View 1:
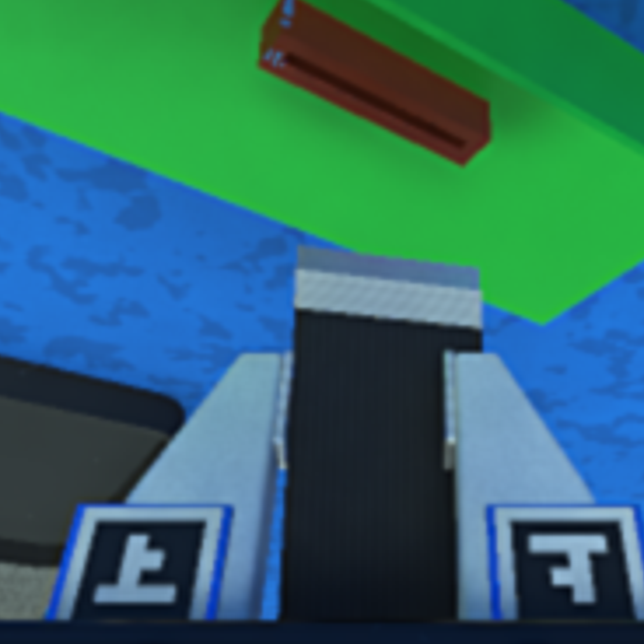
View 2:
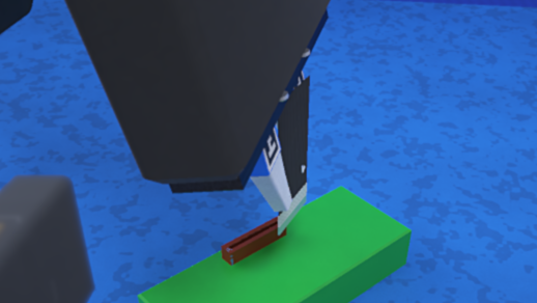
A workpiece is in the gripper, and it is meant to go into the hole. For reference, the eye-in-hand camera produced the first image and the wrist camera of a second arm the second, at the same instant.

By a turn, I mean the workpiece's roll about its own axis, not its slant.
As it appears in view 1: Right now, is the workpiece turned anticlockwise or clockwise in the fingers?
Clockwise
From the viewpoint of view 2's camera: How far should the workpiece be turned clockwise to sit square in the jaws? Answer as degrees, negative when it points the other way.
-13
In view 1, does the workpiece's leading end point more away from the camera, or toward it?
Away
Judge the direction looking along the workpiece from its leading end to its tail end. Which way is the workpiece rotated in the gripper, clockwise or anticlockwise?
Anticlockwise
